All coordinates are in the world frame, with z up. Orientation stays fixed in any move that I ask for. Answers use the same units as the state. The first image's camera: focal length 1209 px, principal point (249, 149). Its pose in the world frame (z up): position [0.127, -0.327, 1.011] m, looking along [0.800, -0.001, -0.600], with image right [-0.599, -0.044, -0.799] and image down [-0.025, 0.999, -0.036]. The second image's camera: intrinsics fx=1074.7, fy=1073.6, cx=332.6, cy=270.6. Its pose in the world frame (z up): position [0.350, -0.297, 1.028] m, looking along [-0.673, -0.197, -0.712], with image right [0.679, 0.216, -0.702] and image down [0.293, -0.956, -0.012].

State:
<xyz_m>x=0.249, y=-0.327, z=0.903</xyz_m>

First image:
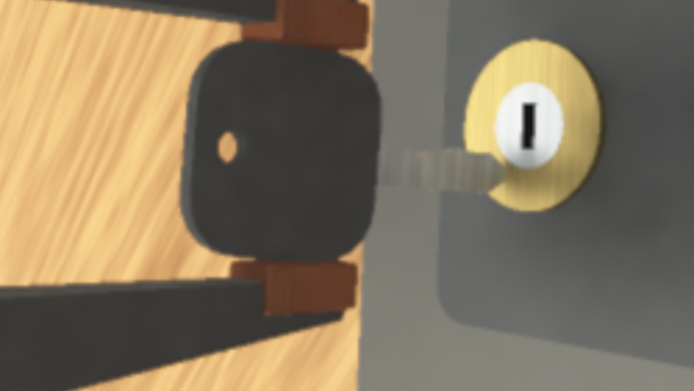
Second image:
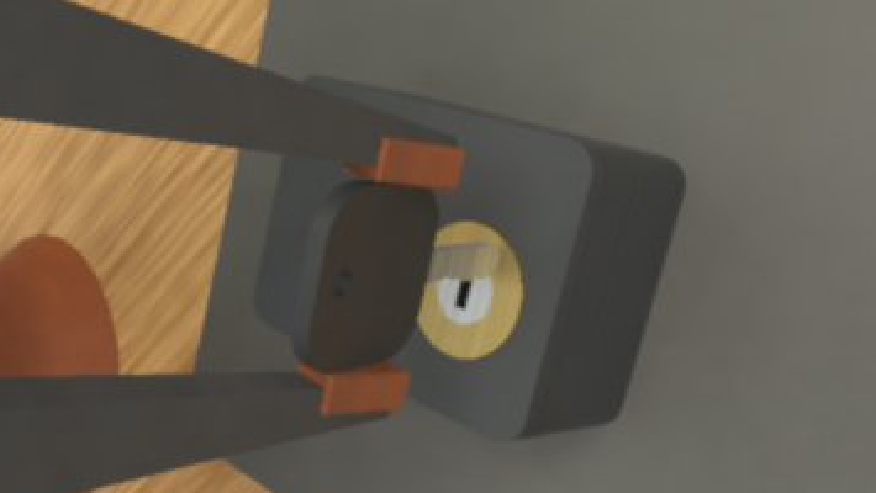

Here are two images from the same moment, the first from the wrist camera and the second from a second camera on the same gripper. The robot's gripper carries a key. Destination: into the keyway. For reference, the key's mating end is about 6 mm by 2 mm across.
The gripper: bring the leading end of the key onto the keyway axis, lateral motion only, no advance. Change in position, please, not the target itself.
x=-0.004, y=-0.007, z=0.000

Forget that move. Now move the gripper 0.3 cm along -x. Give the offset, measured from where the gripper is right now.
x=-0.003, y=0.000, z=0.000
